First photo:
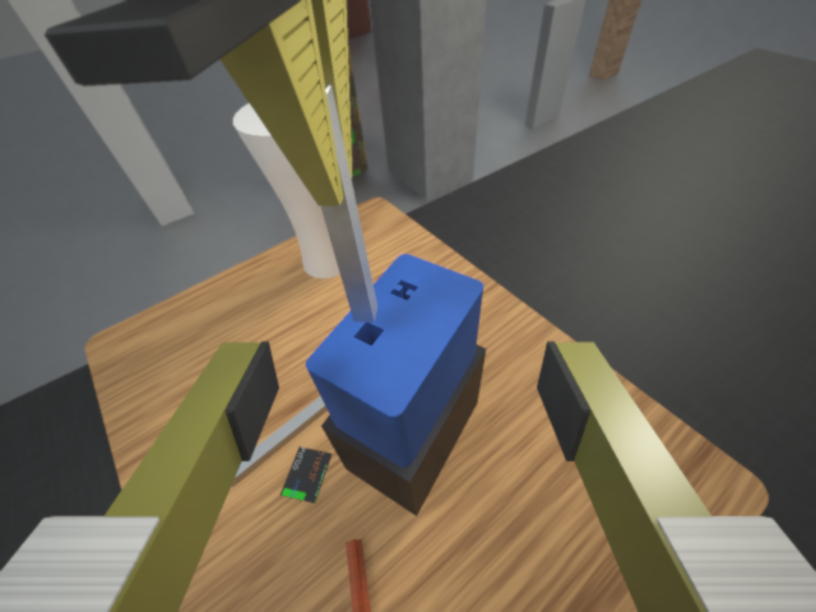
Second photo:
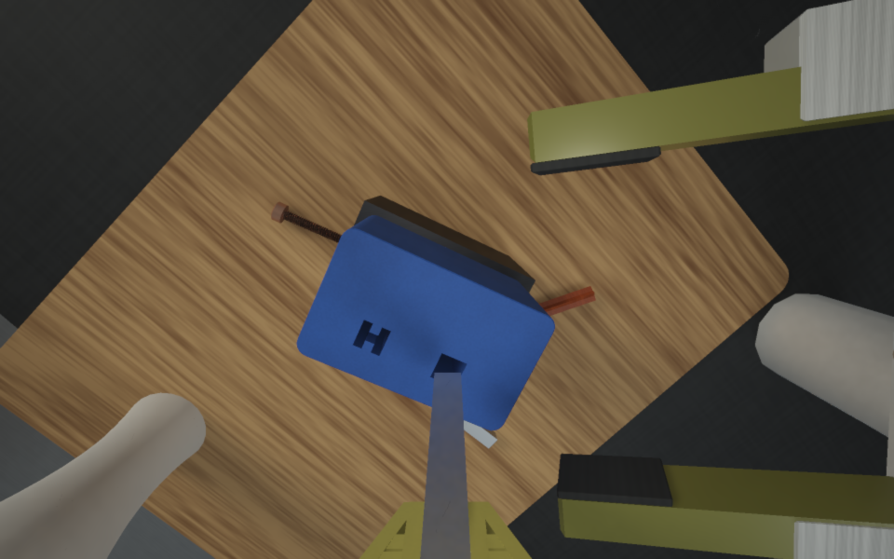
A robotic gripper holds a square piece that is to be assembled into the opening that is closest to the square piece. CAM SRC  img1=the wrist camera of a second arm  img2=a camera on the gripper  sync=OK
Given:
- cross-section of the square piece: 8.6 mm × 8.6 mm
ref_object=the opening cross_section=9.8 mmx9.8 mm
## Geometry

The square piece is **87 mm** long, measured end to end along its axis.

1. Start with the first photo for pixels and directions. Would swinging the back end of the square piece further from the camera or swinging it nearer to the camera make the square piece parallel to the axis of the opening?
Nearer
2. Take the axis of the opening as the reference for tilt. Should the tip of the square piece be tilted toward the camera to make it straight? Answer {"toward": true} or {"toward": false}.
{"toward": false}
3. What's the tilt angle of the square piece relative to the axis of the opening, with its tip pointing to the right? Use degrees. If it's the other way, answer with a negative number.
0
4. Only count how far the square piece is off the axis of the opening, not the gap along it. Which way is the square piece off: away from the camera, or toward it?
away
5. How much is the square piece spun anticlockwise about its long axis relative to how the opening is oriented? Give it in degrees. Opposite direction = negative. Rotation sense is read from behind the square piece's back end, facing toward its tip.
25
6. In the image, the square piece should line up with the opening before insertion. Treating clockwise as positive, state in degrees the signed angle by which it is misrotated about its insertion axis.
-25°
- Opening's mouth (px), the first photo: (368, 333)
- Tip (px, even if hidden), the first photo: (366, 315)
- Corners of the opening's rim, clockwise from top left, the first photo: (366, 321), (384, 329), (371, 346), (353, 336)
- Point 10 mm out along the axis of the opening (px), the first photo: (365, 319)
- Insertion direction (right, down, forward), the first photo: [0.06, 0.64, 0.76]
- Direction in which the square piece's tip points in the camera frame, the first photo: [0.08, 0.68, 0.73]
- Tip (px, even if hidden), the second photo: (447, 384)
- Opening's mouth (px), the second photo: (448, 370)
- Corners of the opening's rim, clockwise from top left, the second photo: (441, 353), (467, 363), (455, 387), (430, 377)
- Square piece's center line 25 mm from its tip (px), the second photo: (447, 426)
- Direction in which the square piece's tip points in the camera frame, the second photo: [-0.01, -0.25, 0.97]
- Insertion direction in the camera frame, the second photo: [-0.06, -0.22, 0.97]
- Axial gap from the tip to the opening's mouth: 11.9 mm
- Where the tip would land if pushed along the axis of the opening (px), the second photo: (446, 369)
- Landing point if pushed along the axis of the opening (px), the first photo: (370, 331)
